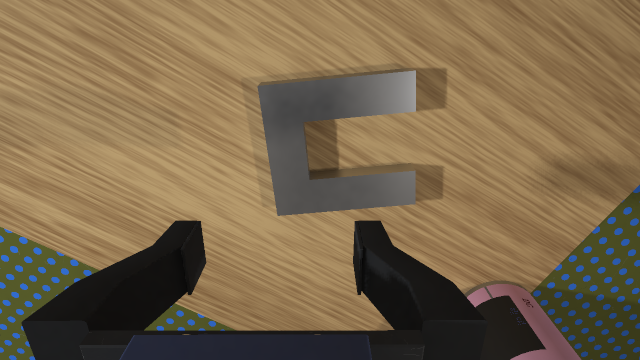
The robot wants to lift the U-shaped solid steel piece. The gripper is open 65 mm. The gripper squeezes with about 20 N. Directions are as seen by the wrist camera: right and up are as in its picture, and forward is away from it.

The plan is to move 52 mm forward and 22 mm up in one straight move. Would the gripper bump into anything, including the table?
No.

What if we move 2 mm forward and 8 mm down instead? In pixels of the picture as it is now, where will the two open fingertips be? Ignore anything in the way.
[205, 260] and [353, 260]

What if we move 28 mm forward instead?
[220, 232] and [348, 232]

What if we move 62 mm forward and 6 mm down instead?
[235, 235] and [344, 235]

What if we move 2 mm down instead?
[203, 246] and [353, 246]

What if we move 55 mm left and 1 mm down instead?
[76, 244] and [227, 244]

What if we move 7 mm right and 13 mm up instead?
[219, 211] and [369, 210]

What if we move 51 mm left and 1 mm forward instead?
[86, 241] and [236, 241]

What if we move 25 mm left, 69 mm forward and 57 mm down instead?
[197, 316] and [303, 316]
